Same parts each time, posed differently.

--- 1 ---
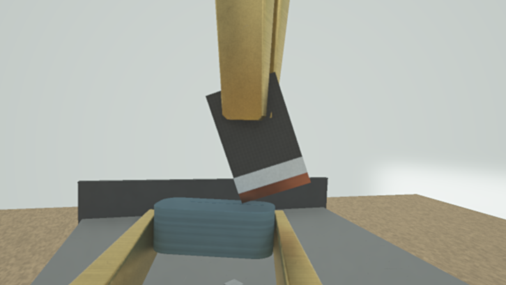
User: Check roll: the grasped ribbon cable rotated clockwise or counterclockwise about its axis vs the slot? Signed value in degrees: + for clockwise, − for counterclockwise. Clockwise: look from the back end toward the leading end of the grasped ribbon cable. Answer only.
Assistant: 2
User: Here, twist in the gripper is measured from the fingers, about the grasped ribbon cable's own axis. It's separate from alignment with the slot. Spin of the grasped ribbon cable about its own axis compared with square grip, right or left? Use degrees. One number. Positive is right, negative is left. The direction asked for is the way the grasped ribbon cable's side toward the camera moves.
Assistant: 17

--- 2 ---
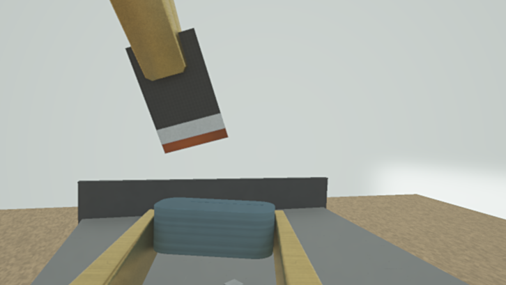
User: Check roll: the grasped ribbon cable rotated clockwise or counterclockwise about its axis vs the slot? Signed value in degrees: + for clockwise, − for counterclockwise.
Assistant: 0
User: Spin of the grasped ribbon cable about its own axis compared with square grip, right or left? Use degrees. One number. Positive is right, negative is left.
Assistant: 0

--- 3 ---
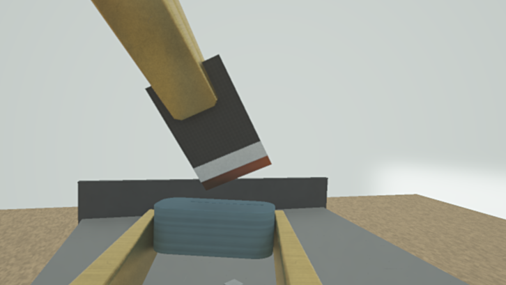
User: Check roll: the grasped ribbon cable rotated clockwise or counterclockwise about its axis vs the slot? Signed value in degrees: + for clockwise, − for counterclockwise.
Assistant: 0
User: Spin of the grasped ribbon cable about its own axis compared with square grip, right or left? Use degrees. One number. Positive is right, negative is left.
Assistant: 0
